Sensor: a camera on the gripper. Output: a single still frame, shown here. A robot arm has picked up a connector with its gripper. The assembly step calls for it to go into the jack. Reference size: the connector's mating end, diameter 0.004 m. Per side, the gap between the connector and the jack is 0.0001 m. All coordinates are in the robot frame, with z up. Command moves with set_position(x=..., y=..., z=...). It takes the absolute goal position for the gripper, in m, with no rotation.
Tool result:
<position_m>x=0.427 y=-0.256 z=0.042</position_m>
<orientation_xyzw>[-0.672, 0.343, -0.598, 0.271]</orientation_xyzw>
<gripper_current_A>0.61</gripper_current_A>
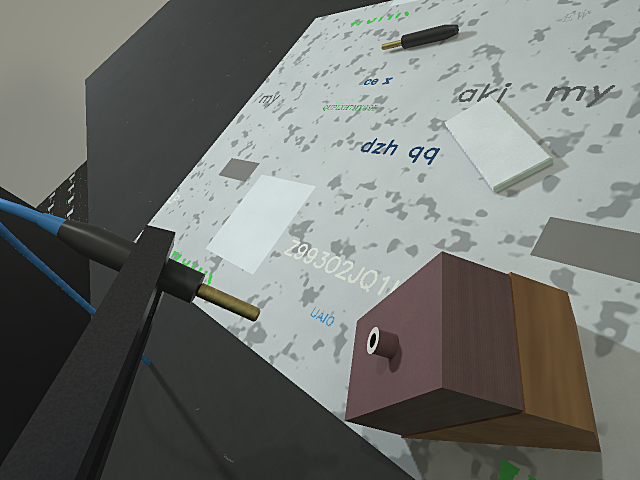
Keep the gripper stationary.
set_position(x=0.427, y=-0.256, z=0.042)
